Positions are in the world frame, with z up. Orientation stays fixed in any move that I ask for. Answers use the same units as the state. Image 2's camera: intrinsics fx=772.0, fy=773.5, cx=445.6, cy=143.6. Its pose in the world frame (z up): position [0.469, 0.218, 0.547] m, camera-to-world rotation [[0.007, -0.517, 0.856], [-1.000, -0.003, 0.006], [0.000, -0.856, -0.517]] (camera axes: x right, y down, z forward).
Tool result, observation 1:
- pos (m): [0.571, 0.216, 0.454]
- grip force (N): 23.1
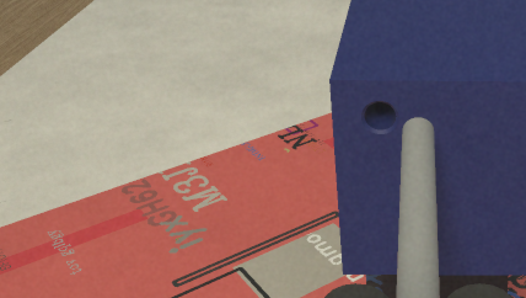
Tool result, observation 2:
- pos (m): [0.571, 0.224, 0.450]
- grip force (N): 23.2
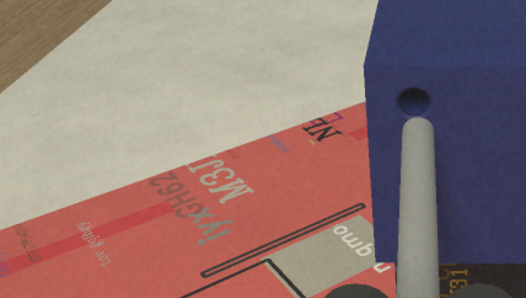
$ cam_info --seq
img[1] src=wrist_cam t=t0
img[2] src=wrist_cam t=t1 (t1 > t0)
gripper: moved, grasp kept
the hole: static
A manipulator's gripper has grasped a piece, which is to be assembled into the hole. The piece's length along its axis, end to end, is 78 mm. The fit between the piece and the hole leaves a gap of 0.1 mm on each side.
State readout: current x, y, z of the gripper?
[0.571, 0.224, 0.450]
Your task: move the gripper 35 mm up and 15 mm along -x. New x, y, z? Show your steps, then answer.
Now at [0.571, 0.224, 0.450]
Move by [-0.015, 0.000, 0.035]
x: 0.571 - 0.015 = 0.556
y: 0.224 + 0.000 = 0.224
z: 0.450 + 0.035 = 0.485
Answer: [0.556, 0.224, 0.485]
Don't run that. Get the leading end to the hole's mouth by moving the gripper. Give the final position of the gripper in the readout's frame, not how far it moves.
[0.579, 0.225, 0.453]
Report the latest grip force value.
23.2 N
